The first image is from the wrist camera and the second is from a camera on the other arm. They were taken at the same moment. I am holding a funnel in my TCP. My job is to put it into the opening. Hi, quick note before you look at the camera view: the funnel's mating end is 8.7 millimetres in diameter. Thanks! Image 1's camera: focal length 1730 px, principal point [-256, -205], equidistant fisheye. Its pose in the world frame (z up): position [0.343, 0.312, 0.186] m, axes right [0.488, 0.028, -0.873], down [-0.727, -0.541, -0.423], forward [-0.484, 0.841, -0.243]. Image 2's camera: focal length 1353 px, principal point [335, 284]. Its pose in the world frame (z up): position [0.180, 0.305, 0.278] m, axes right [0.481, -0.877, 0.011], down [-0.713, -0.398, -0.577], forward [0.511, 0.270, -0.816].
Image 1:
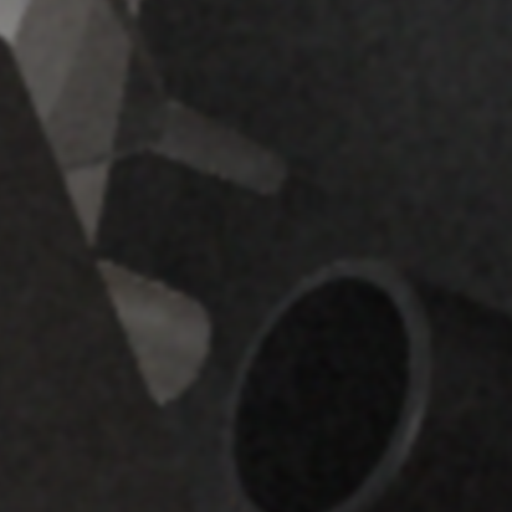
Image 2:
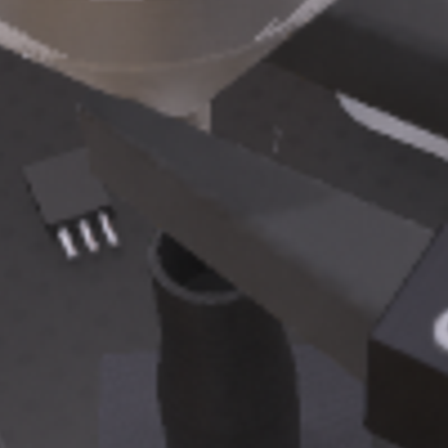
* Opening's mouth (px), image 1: [317, 398]
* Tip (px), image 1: [174, 349]
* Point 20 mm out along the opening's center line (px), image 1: [81, 313]
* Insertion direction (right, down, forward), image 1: [0.87, 0.42, 0.24]
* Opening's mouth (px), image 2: [213, 248]
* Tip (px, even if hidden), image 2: [189, 210]
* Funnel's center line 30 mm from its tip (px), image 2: [170, 67]
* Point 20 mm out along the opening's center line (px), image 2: [204, 164]
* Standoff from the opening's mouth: 10.5 mm
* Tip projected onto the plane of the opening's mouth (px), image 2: [194, 252]
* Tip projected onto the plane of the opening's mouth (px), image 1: [291, 391]
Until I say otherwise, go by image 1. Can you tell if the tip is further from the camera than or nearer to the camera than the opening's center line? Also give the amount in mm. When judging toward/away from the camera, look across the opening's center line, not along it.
Further, 3.0 mm
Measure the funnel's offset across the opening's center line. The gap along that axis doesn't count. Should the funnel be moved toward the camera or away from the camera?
toward the camera
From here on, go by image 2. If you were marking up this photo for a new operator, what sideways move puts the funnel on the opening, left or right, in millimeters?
Right, 2.9 mm
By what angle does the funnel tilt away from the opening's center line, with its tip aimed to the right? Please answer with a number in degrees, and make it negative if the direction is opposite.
0
